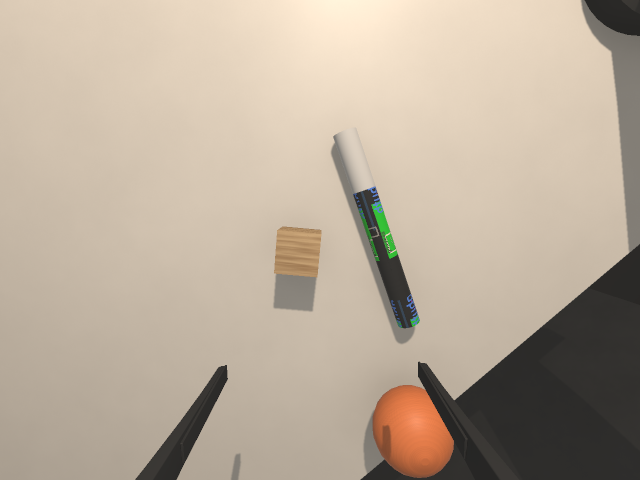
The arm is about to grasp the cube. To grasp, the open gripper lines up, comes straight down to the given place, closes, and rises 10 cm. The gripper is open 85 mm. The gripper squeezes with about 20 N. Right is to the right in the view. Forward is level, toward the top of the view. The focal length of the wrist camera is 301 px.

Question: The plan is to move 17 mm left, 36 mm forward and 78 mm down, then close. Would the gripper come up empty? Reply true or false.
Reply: false

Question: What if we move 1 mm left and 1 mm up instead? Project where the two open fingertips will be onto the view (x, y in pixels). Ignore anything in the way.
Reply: [223, 373] and [416, 370]

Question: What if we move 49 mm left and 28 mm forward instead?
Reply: [112, 310] and [307, 307]

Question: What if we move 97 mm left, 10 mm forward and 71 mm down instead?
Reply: [116, 298] and [241, 295]

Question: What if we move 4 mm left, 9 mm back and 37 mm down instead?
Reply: [240, 350] and [388, 347]

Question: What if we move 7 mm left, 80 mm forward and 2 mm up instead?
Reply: [200, 191] and [409, 187]

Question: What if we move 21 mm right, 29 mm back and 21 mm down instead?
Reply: [281, 401] and [442, 399]

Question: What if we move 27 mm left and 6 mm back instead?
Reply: [168, 384] and [357, 381]

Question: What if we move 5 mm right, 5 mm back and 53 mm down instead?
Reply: [261, 330] and [398, 328]
